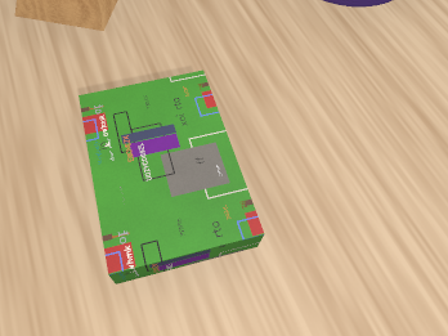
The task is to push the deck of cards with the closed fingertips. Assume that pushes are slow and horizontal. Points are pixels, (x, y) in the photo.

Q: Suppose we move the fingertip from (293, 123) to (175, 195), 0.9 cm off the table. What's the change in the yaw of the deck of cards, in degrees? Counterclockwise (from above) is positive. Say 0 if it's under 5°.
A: -34
